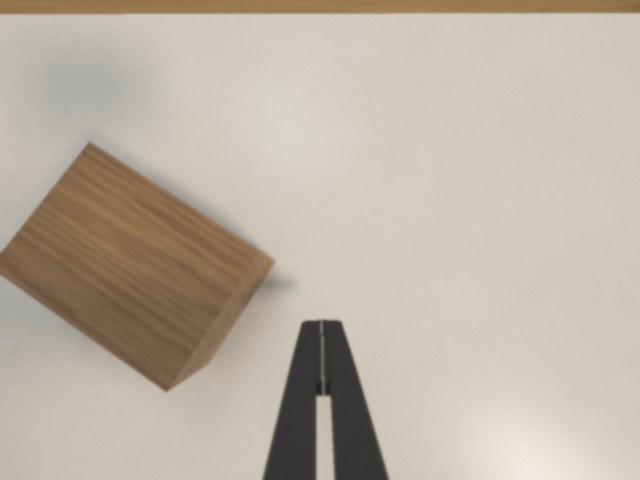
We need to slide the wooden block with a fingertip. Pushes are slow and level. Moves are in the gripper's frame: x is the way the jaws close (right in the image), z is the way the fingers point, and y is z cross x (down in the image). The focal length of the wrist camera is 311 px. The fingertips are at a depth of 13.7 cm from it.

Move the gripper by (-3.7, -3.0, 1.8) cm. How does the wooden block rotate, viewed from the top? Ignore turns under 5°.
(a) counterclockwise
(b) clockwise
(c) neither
a
